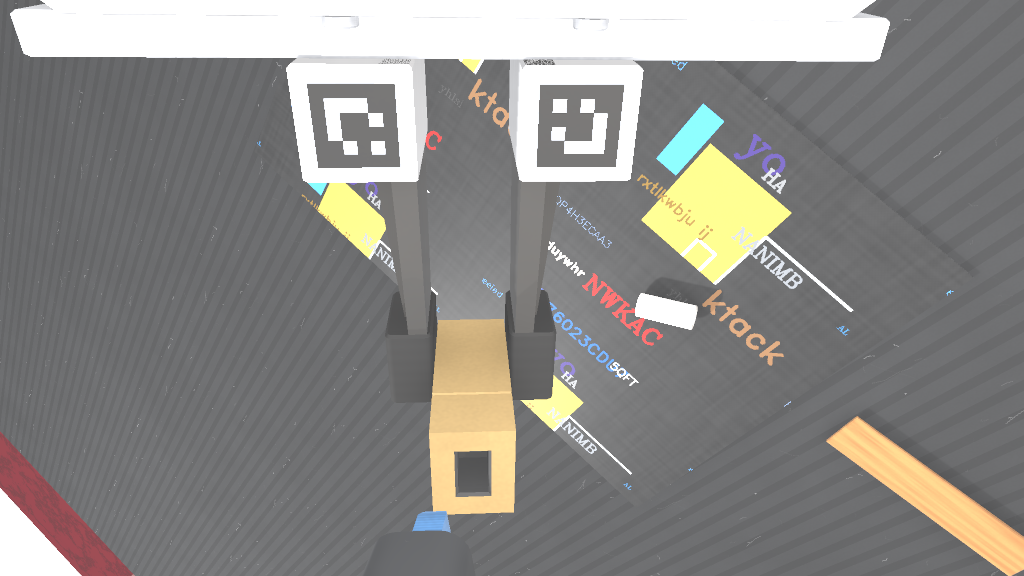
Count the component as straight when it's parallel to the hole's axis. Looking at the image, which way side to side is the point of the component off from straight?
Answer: Right
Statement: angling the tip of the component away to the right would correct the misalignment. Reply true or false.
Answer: false
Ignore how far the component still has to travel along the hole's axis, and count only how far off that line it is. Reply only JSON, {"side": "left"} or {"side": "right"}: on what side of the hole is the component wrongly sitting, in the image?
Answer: {"side": "left"}
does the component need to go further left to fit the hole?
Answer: no
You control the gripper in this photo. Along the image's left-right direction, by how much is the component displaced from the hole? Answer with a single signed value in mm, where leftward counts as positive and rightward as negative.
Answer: +5.5 mm
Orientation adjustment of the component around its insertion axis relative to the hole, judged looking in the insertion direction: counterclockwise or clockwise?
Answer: clockwise
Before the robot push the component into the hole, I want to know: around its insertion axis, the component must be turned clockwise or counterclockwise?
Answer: Clockwise
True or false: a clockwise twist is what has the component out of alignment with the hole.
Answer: False
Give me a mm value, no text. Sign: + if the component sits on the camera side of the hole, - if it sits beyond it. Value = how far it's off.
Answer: -3.5
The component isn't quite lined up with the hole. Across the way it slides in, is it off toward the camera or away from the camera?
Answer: away
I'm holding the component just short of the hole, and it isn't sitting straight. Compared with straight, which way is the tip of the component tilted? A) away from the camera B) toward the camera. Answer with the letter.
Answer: A
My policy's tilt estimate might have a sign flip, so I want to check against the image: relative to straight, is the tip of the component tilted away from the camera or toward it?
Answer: The tip is tilted away from the camera.
